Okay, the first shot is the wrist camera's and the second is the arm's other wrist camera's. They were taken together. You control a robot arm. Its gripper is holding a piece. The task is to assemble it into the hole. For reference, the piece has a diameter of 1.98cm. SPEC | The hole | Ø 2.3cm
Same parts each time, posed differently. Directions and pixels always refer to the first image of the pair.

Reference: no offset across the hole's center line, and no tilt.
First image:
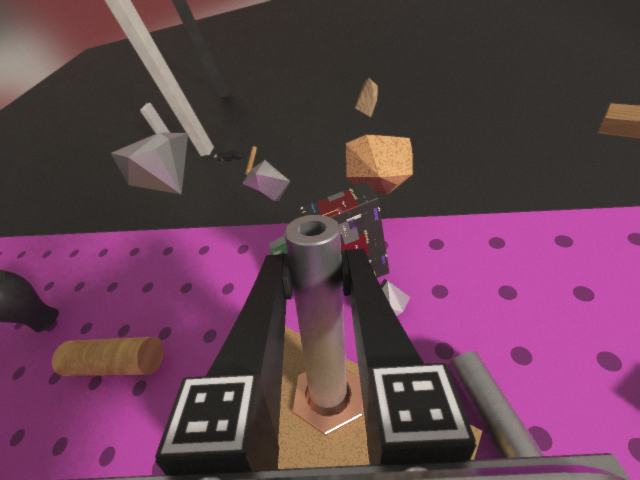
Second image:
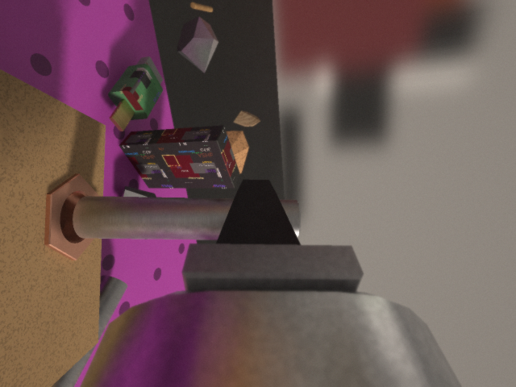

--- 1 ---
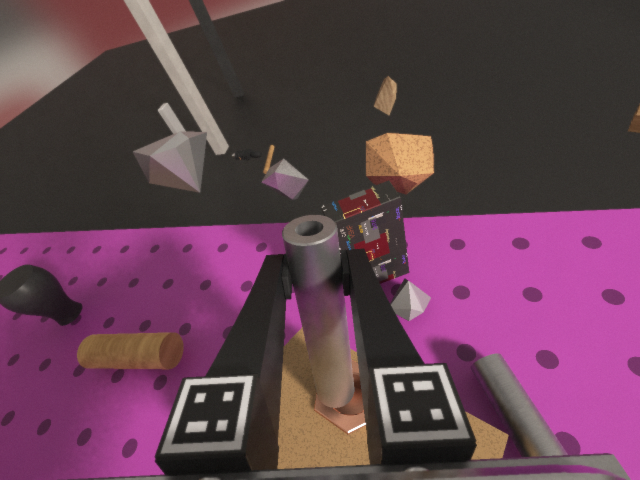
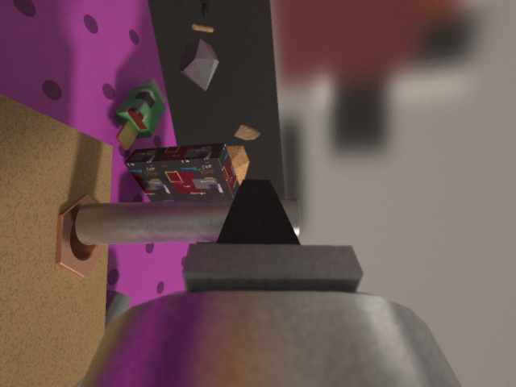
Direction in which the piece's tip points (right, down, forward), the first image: [0.12, 0.82, 0.56]
